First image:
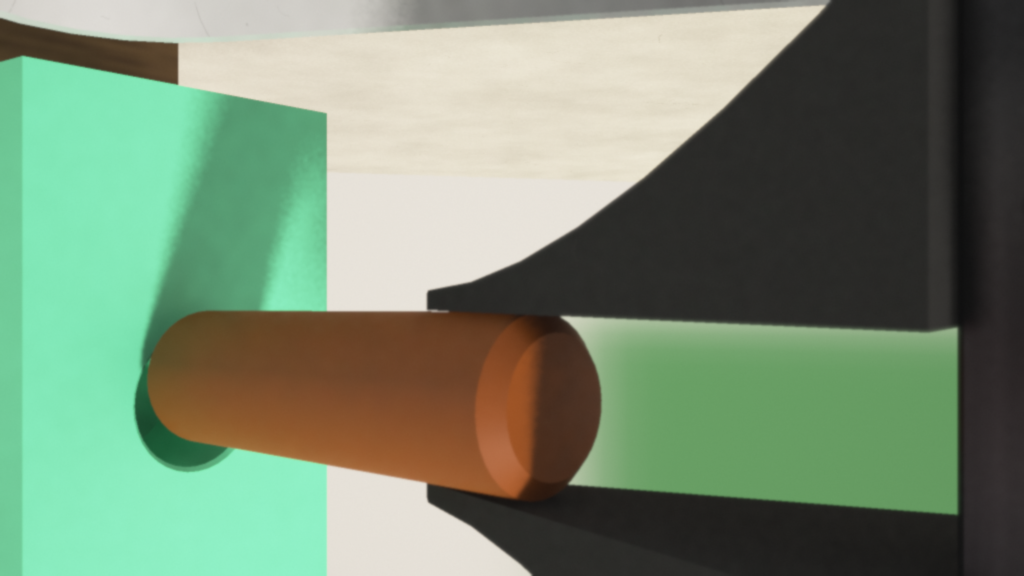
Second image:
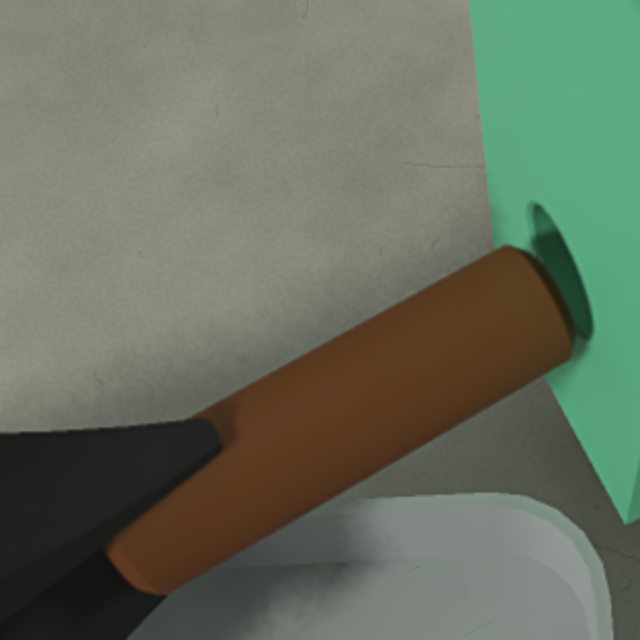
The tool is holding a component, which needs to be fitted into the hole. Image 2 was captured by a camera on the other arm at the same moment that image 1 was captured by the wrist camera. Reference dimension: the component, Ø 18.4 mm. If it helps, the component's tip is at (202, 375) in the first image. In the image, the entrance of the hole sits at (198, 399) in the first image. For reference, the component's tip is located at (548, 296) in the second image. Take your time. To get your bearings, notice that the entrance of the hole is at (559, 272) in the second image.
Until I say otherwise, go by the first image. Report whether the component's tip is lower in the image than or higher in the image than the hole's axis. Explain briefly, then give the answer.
Leading end at (202, 375), hole at (198, 399)
Gap along the axis ≈ 2.1 mm
Pushed straight in, it lands at (192, 374)
Its miss has a component of 24.5 px toward the top of the picture
Scale that way ≈ 7.07 px/mm
Offset = 24.5 / 7.07 = 3.5 mm
Answer: higher

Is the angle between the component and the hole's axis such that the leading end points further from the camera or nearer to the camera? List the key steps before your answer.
Leading end at (202, 375)
50 mm back along its center line: (448, 397)
If it were straight, that would be at (480, 401)
The difference has a component of 30.4 px nearer to the camera
At about 5.75 px/mm, that's 30.4 / 5.75 = 5.3 mm
Its tail end leans asin(5.3 / 50) = 6° that way, so its leading end points further from the camera
Answer: further

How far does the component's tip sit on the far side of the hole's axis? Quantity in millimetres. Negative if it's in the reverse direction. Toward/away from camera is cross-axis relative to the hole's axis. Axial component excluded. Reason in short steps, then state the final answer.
The first image: leading end at (202, 375), hole at (198, 399)
The second image: leading end at (548, 296), hole at (559, 272)
Let g be the gap along the axis, d the offset away from the first image's camera, and s the offset downward in the first image
s ≈ -3.5 mm
In the first image it looks 0.0 mm out along the axis: 0.59 g + 0.8 d + 0.02 s = 0.0
In the second image it looks 2.7 mm out along the axis: 0.97 g + 0.07 d - 0.22 s = 2.7
Solving: g = 2.1 mm, d = -1.5 mm
Answer: -1.5
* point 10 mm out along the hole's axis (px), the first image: (242, 404)
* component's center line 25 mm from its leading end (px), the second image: (391, 385)
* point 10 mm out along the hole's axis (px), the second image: (493, 300)
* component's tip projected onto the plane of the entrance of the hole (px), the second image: (562, 290)
